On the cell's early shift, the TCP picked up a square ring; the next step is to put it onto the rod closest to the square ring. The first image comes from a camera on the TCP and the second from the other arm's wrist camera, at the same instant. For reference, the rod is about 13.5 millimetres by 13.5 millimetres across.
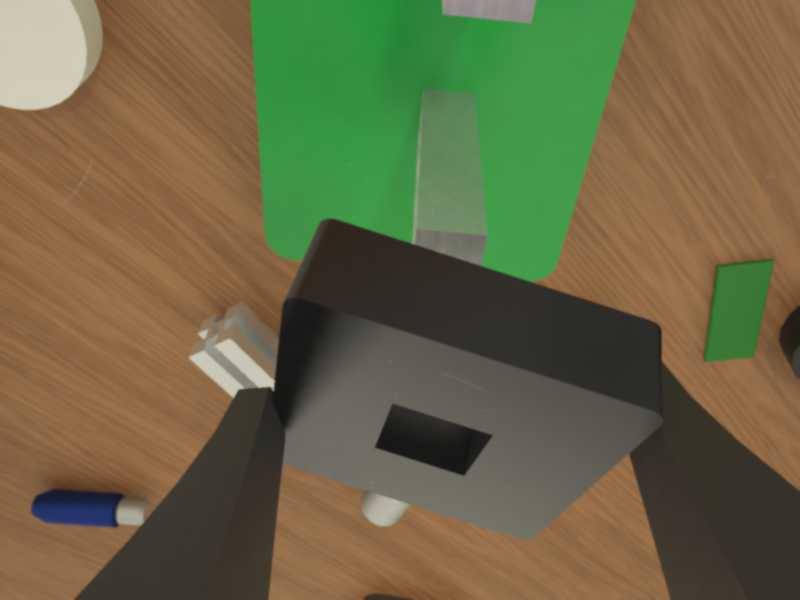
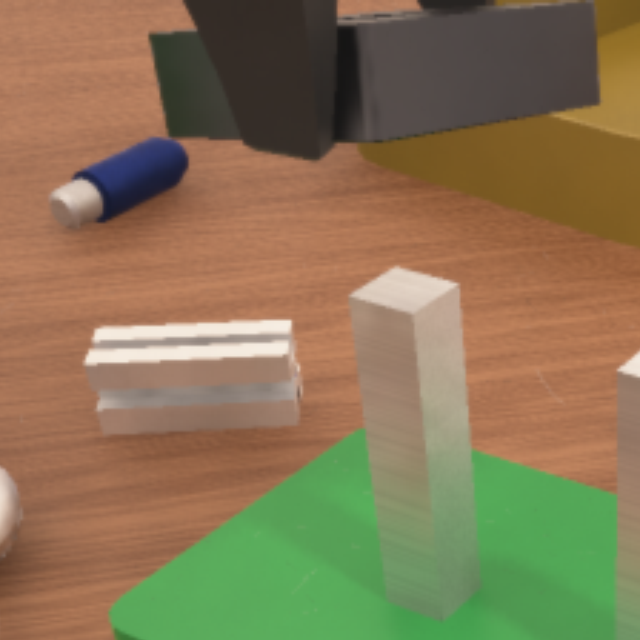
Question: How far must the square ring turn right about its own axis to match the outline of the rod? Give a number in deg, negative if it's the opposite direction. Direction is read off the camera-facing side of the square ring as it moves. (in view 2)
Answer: 8
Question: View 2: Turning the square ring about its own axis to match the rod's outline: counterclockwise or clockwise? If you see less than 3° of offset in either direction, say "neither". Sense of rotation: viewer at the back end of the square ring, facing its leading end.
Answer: counterclockwise
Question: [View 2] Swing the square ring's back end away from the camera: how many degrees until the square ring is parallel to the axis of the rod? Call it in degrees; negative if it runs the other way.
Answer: -14
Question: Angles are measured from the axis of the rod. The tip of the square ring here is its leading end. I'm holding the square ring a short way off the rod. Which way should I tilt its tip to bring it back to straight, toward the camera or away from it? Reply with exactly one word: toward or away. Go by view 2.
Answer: away
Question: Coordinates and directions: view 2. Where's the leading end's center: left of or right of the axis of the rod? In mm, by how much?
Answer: 0 mm
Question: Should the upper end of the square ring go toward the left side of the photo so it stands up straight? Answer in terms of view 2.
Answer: No
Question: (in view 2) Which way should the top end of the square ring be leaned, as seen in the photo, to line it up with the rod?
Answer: Right
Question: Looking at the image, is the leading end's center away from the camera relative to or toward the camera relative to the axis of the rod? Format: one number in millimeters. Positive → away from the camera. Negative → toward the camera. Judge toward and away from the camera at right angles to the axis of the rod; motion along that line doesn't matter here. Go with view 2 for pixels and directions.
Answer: 0
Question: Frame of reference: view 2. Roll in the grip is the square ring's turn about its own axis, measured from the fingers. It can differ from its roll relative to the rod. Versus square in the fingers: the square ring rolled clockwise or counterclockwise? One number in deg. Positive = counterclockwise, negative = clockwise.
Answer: -18
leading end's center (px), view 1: (448, 363)
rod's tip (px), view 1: (447, 260)
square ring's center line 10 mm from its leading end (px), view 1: (436, 415)
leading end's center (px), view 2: (386, 120)
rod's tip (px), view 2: (403, 289)
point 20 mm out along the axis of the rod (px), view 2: (391, 171)
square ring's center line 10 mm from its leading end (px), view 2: (377, 50)
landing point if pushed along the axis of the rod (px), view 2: (403, 289)
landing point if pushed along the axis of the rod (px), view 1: (447, 260)
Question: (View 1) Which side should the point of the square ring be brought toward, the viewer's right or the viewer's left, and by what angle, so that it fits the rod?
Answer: The viewer's left, 11°
